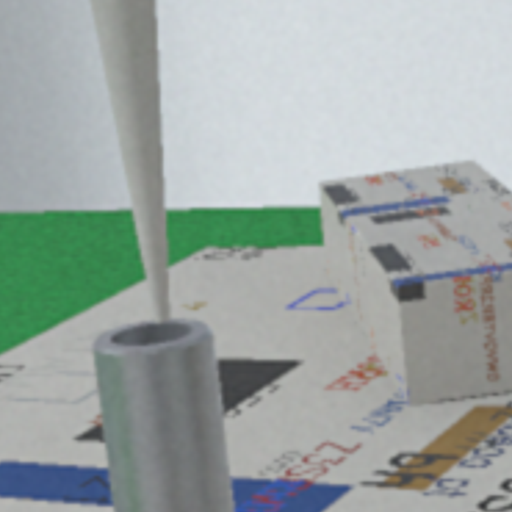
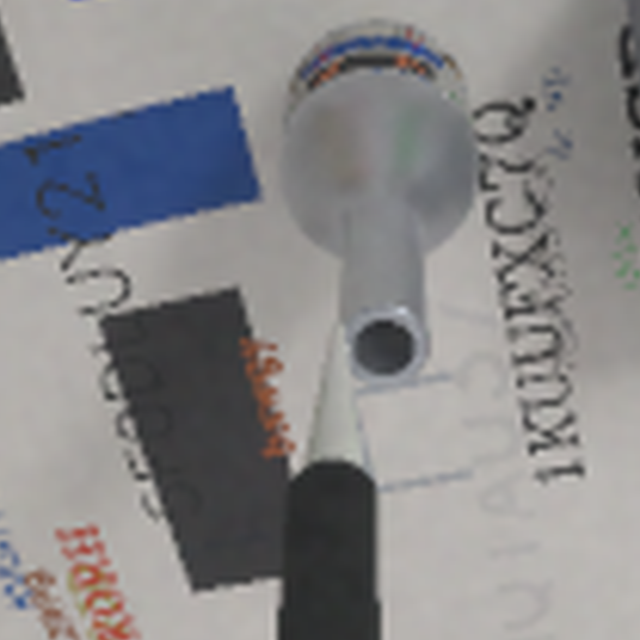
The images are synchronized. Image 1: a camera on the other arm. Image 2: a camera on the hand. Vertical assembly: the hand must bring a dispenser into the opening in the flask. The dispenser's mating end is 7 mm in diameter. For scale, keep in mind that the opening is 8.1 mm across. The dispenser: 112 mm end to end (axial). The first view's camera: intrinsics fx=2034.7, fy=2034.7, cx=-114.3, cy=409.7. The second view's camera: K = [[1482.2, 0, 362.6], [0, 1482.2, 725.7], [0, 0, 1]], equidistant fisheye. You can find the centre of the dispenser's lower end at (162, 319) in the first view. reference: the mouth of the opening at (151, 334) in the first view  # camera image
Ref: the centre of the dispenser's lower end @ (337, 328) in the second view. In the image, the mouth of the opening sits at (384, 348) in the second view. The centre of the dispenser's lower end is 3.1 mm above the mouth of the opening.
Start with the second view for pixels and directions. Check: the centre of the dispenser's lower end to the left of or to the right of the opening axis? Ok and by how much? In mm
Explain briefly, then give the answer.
Tip at (337, 328), opening at (384, 348)
Gap along the axis ≈ 3.1 mm
Pushed straight in, it lands at (338, 317)
Its miss has a component of 46.0 px to the left
Scale that way ≈ 7.98 px/mm
Offset = 46.0 / 7.98 = 5.8 mm
Answer: 5.8 mm left
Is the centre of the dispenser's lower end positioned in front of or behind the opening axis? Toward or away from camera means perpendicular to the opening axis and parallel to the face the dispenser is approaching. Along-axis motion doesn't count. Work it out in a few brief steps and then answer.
The second view: tip at (337, 328), opening at (384, 348)
The first view: tip at (162, 319), opening at (151, 334)
Let g be the gap along the axis, d the offset away from the second view's camera, and s the offset to the right in the second view
s ≈ -5.8 mm
In the second view it looks -2.6 mm out along the axis: 0.46 g + 0.89 d + 0.03 s = -2.6
In the first view it looks 1.2 mm out along the axis: 0.97 g + 0.18 d + 0.17 s = 1.2
Solving: g = 3.1 mm, d = -4.3 mm
Answer: in front
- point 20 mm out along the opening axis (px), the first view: (126, 130)
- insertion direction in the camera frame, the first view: [0.15, 0.95, 0.27]
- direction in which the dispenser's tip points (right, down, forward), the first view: [0.15, 0.95, 0.27]
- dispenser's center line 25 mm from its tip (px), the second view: (334, 430)
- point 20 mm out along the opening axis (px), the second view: (386, 427)
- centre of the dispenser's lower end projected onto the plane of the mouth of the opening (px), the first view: (166, 351)
